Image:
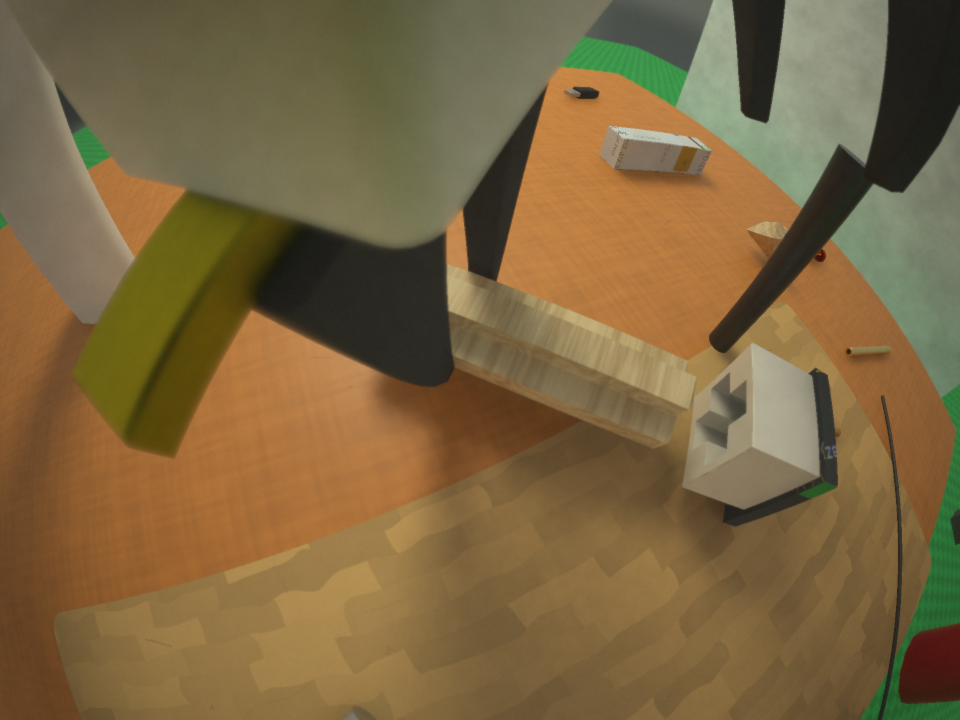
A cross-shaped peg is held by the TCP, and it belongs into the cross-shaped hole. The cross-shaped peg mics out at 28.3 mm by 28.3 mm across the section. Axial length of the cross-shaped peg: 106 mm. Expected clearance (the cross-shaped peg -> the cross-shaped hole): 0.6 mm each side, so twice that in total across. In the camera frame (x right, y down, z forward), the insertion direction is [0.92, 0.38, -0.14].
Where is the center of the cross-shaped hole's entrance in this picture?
[718, 417]
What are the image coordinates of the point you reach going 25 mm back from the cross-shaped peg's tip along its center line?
[605, 377]
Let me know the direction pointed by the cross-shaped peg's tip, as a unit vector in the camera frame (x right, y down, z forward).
[0.92, 0.38, -0.14]
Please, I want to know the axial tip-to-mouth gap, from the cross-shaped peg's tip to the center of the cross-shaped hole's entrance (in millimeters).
14 mm
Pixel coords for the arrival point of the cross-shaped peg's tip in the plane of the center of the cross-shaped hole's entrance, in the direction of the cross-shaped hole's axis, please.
[708, 420]
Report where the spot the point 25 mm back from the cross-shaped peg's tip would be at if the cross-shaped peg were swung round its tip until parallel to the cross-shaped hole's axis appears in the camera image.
[605, 377]
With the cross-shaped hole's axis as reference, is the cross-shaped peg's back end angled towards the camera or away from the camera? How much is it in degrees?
0 deg
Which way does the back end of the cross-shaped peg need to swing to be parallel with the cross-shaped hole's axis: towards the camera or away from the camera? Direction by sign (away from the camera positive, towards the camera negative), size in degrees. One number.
0
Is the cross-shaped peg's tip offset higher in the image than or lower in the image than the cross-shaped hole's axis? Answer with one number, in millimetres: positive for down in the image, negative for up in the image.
+2
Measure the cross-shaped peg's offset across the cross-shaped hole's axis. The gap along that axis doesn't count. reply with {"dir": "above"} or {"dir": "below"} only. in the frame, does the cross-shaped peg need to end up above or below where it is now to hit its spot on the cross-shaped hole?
{"dir": "above"}
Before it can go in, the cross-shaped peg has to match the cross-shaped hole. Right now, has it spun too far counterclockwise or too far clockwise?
clockwise
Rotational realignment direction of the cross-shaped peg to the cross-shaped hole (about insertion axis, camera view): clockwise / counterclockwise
counterclockwise
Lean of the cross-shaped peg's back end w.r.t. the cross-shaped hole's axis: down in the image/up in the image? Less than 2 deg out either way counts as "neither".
neither
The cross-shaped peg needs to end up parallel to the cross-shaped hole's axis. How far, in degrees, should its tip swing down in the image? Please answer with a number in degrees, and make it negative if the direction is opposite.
0
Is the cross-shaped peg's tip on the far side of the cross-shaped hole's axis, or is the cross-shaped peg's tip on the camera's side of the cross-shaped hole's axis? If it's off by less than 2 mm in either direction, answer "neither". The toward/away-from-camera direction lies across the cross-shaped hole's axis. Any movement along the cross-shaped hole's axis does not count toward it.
Far side
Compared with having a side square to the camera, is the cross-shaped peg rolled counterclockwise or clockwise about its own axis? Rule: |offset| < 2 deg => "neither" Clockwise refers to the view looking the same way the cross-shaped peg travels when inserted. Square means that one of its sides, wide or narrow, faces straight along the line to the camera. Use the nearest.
Counterclockwise
